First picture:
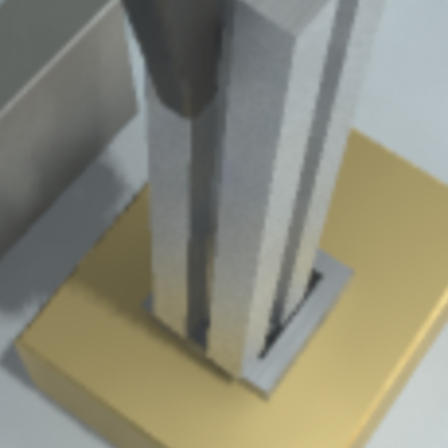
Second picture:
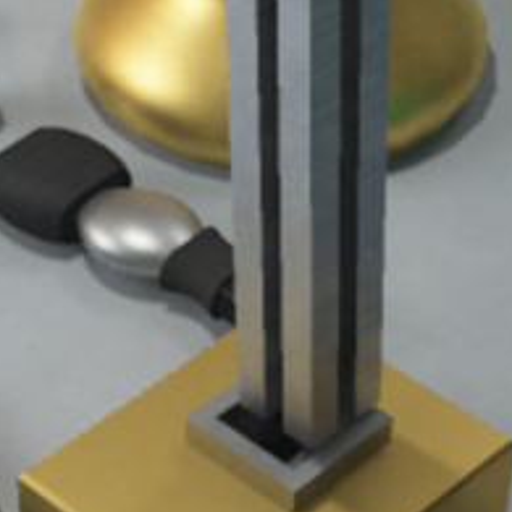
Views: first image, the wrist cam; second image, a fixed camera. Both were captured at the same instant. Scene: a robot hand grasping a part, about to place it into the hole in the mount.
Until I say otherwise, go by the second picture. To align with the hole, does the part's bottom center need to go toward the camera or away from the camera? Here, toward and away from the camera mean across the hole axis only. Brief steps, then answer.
The second picture: bottom at [309, 402], hole at [289, 417]
The first picture: bottom at [229, 307], hole at [248, 287]
Let g be the gap along the axis, d the offset away from the second picture's camera, and s the offset to the right in the second picture
s ≈ 3.9 mm
In the second picture it looks 3.4 mm out along the axis: 0.72 g + 0.69 d = 3.4
In the first picture it looks -3.6 mm out along the axis: 0.36 g - 0.93 d - 0.05 s = -3.6
Solving: g = 0.9 mm, d = 4.0 mm
Final answer: Toward
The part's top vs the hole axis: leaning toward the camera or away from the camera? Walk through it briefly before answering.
If it were straight, the part would be seen about 47° from end-on
It's seen about 49° from end-on
Its top leans 49 - 47 = 2° away from the camera, so its bottom points toward the camera
Final answer: Away
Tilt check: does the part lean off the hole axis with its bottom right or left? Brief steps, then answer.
Bottom at [309, 402]
50 mm back along its center line: [308, 199]
If it were straight, that would be at [323, 205]
The difference has a component of 15.1 px left
At about 5.44 px/mm, that's 15.1 / 5.44 = 2.8 mm
Its top leans asin(2.8 / 50) = 3° that way, so its bottom points right
Final answer: Right
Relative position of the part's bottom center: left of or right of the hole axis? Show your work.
Bottom at [309, 402], hole at [289, 417]
Gap along the axis ≈ 0.9 mm
Pushed straight in, it lands at [309, 405]
Its miss has a component of 19.5 px right
Scale that way ≈ 5.03 px/mm
Offset = 19.5 / 5.03 = 3.9 mm
Final answer: Right
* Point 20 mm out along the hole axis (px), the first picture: [247, 246]
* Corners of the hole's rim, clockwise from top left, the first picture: [236, 218], [324, 275], [261, 361], [171, 299]
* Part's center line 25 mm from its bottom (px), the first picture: [234, 260]
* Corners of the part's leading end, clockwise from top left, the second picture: [238, 403], [308, 357], [380, 400], [311, 449]
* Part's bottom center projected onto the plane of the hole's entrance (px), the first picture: [229, 308]
